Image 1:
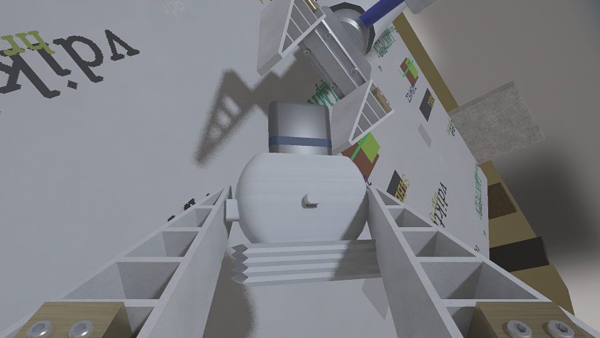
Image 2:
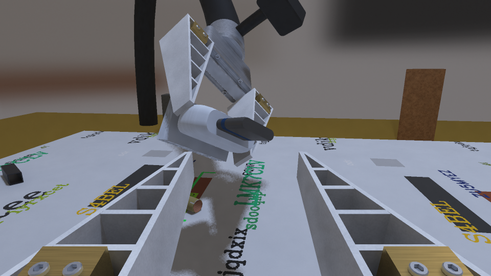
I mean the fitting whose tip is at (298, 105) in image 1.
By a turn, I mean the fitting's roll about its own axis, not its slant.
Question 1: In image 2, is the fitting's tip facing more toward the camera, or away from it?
Toward
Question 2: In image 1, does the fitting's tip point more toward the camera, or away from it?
Away
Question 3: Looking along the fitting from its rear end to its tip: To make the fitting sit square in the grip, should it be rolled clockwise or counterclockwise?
Counterclockwise
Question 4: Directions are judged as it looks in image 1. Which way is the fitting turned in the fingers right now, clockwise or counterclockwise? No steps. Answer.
Clockwise
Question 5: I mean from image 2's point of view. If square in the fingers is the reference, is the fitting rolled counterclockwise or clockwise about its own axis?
Counterclockwise
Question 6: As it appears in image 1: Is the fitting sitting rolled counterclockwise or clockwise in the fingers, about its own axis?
Clockwise
